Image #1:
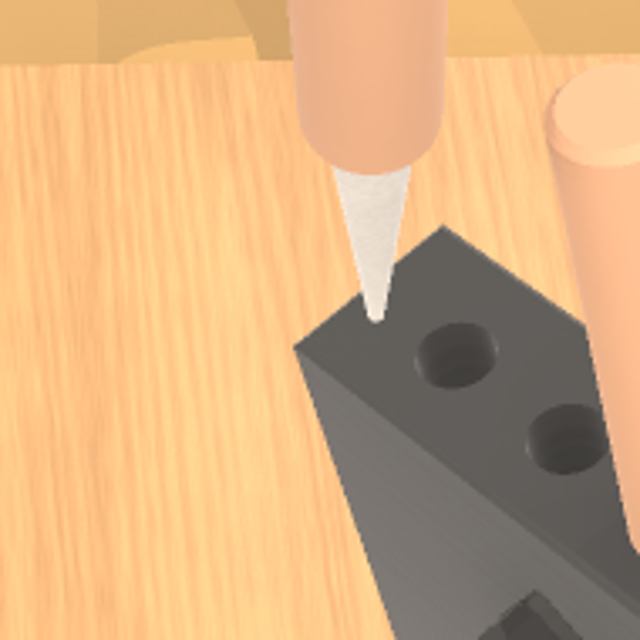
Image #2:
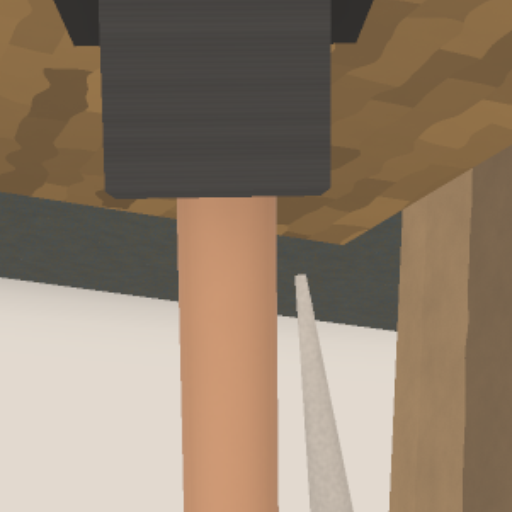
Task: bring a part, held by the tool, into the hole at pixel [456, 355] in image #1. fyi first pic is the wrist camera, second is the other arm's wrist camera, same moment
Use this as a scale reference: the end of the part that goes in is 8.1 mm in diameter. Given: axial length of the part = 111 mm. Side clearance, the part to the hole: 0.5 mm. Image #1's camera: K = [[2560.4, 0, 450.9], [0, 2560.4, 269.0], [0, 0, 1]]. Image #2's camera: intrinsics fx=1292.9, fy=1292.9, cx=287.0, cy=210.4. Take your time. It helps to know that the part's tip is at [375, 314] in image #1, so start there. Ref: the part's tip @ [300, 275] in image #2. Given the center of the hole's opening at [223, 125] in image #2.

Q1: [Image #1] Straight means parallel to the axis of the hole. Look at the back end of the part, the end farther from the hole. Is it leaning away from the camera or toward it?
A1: Toward it

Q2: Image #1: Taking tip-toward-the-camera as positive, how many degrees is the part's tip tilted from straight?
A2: -22.1 degrees

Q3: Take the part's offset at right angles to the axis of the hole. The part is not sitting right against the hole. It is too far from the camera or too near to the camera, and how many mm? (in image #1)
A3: Too near to the camera, by 9.7 mm.

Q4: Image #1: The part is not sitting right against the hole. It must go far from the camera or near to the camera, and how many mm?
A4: Far from the camera, by 9.7 mm.

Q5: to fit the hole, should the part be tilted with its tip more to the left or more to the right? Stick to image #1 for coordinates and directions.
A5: right

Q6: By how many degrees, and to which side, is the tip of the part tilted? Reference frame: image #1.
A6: 5.6° to the left
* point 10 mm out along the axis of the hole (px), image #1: [440, 296]
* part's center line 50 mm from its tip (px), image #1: [370, 108]
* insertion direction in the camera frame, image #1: [0.17, 0.64, 0.75]
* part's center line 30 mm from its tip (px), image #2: [328, 484]
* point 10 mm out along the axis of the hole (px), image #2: [224, 193]
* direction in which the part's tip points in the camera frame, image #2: [-0.13, -0.97, 0.18]
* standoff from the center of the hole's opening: 21.3 mm
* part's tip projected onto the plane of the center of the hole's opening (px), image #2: [299, 129]
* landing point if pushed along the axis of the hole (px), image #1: [414, 441]
